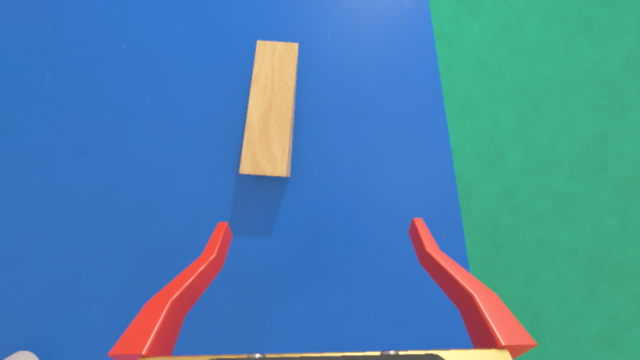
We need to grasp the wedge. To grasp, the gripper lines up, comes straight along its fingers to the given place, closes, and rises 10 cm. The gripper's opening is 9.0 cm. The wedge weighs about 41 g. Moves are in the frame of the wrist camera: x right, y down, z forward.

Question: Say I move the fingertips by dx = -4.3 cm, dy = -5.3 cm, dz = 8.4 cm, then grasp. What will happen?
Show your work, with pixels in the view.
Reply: Open fingertips: [216, 146] and [322, 144]
Their height above the table: 1.3 cm
Way in: clear.
The fingers overlap it by 2.4 cm from their tips.
Width at the pads: 3.7 cm
Once gripped, the pads press on it head-on.
Weight: about 41 g
Center of mass: [270, 125]
The pads can hold that.
Answer: It's held firmly, and lifts cleanly.
